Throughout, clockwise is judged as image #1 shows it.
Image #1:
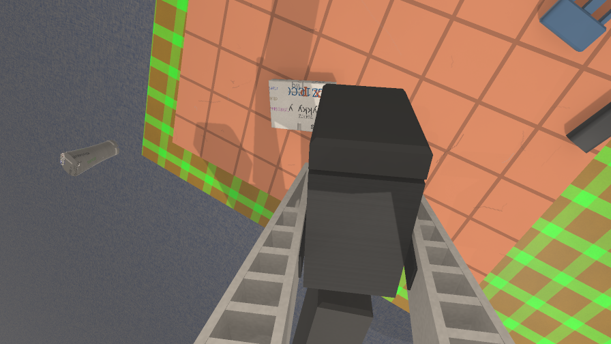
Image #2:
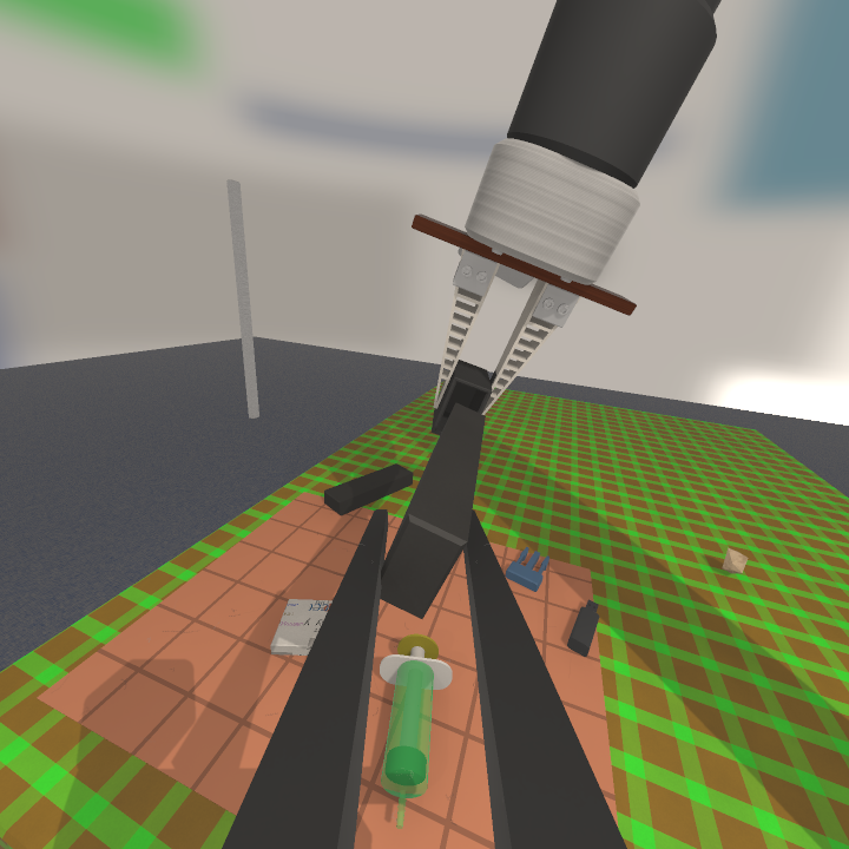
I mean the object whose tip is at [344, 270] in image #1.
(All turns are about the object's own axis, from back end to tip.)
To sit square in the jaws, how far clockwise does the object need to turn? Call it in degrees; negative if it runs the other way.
+23

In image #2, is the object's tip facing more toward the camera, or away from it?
Away
